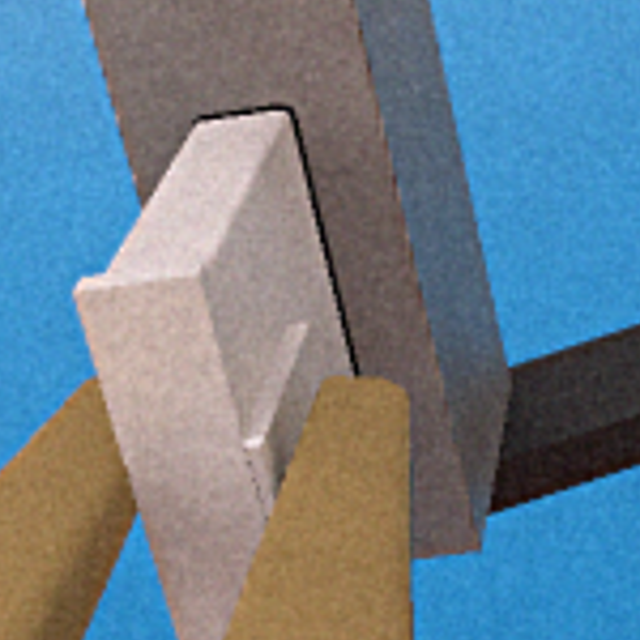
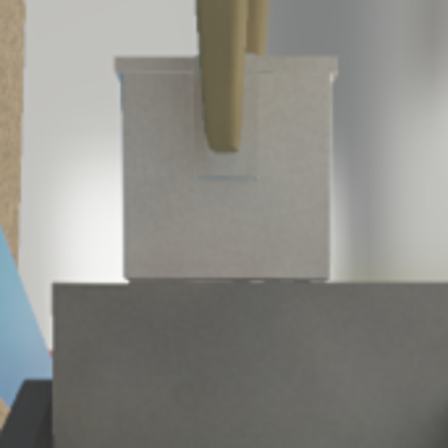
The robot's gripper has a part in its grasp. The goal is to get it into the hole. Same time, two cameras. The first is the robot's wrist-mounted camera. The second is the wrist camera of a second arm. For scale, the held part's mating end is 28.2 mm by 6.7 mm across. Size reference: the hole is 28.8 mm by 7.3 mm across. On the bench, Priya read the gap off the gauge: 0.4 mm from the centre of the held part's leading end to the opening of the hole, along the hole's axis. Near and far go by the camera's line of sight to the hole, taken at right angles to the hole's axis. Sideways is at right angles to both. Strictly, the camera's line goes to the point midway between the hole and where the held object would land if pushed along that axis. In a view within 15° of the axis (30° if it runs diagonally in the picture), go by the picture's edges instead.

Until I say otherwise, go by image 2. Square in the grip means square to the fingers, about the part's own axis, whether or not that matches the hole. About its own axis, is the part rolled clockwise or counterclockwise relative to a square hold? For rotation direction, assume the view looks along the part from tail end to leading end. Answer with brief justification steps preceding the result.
Across its leading end, its midline runs from [124, 280] to [328, 280]
Square in the fingers, that would run from [128, 281] to [328, 280]
So it's rolled about 10° counterclockwise
Final answer: Counterclockwise
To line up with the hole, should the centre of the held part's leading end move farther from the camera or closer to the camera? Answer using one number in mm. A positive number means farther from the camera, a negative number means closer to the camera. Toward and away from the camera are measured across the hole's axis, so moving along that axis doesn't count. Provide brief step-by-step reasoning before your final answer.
Image 2: leading end at [226, 280], hole at [225, 283]
Image 1: leading end at [288, 302], hole at [290, 301]
Let g be the gap along the axis, d the offset away from image 2's camera, and s the offset to the right in image 2
s ≈ 0.1 mm
In image 2 it looks 0.4 mm out along the axis: 1.0 g - 0.03 d = 0.4
In image 1 it looks 0.0 mm across the axis (right is positive): -0.83 d - 0.56 s = 0.0
Solving: g = 0.4 mm, d = -0.1 mm
Final answer: 0.1
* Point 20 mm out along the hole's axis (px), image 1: [235, 435]
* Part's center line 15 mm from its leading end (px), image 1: [248, 399]
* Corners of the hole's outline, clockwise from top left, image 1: [188, 117], [293, 102], [384, 471], [287, 484]
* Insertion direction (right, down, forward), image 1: [0.03, -0.43, 0.90]
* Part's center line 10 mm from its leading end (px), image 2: [226, 207]
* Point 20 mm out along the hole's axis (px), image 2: [225, 137]
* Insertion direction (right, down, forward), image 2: [0.00, 1.00, 0.06]
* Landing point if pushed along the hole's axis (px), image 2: [226, 283]
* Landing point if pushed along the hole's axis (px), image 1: [289, 299]
